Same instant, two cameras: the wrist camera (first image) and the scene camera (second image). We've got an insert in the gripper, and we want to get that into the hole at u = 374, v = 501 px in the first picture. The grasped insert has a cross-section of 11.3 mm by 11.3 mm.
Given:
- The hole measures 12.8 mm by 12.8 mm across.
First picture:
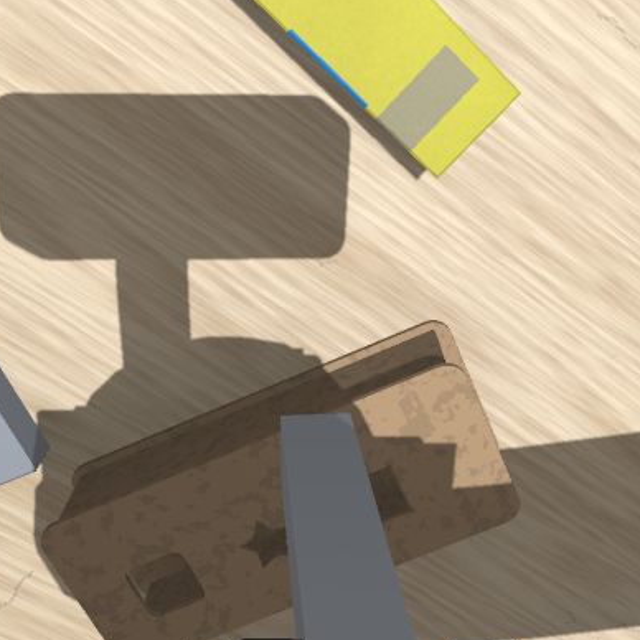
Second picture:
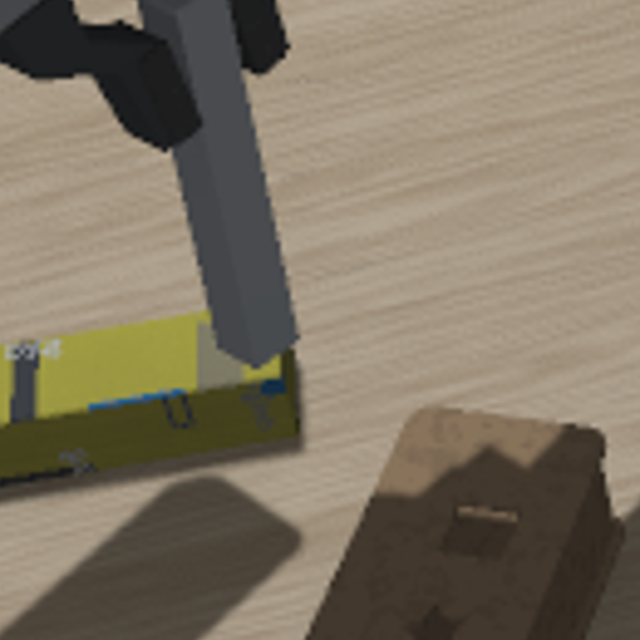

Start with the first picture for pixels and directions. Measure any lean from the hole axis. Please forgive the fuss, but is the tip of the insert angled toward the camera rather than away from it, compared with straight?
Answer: No

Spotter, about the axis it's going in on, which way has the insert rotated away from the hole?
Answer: Clockwise

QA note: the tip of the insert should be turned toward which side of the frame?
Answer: Right

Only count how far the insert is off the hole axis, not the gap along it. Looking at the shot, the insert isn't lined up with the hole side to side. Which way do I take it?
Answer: Right

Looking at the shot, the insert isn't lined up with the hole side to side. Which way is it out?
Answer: Left

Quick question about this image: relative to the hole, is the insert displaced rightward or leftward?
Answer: It's displaced leftward.

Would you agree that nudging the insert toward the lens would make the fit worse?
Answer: Yes

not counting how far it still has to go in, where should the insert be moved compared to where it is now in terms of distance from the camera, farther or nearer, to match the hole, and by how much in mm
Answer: farther, 37.6 mm

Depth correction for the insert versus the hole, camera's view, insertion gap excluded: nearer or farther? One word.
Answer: farther
